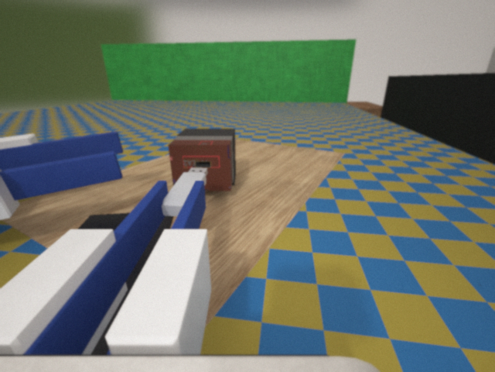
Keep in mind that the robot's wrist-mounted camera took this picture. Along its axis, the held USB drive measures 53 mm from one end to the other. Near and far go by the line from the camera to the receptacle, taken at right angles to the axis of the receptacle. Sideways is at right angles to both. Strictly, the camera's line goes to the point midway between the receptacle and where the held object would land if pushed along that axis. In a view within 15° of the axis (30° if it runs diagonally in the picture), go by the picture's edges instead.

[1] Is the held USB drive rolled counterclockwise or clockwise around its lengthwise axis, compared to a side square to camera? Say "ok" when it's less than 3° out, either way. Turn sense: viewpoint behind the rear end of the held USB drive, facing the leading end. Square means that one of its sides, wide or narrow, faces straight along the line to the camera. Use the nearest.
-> counterclockwise
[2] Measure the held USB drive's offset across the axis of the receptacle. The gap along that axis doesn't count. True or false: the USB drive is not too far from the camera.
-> True
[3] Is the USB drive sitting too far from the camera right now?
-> No
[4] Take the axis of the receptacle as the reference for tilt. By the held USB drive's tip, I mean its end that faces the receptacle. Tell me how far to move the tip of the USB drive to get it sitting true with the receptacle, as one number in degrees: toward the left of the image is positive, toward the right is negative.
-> 2°
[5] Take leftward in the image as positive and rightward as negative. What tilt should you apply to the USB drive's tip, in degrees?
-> 2°
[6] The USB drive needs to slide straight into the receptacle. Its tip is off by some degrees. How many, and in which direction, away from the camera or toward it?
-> 8 degrees, toward the camera.
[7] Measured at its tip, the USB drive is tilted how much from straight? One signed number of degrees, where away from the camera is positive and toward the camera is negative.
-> -8°
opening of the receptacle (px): [203, 164]
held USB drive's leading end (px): [199, 170]
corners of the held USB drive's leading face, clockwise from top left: [191, 167], [207, 168], [207, 173], [191, 172]
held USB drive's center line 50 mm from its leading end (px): [175, 207]
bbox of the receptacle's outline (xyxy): [195, 161, 210, 167]
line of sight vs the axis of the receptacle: 21°
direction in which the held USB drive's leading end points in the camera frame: [0.10, -0.48, 0.87]
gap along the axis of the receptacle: 28 mm
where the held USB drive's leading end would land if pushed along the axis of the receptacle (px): [205, 159]
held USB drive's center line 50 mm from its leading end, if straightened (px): [183, 200]
